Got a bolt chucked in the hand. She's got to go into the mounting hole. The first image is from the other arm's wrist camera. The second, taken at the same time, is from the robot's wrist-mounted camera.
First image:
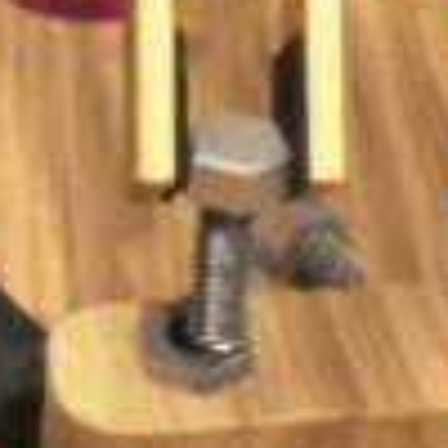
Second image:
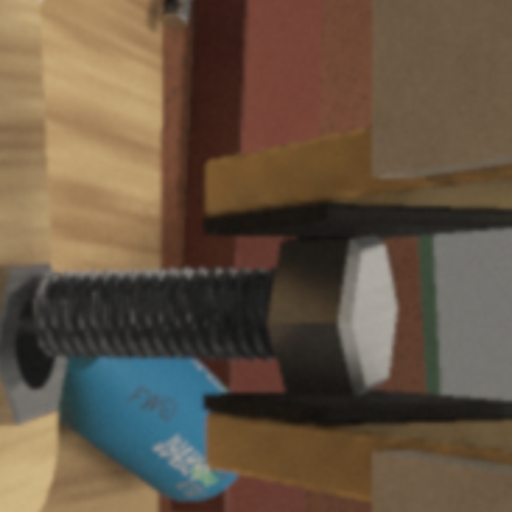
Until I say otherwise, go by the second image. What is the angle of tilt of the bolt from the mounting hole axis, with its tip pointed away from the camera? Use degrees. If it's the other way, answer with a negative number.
3.2
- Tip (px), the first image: (217, 331)
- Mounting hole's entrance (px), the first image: (196, 332)
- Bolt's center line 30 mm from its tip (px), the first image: (232, 174)
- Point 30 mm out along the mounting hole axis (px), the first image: (211, 182)
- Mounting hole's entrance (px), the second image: (36, 342)
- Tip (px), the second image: (52, 314)
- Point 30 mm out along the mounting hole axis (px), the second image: (299, 344)
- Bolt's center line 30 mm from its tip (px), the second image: (311, 314)
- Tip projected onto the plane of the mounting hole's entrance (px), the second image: (42, 314)
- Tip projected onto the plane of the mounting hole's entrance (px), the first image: (216, 338)
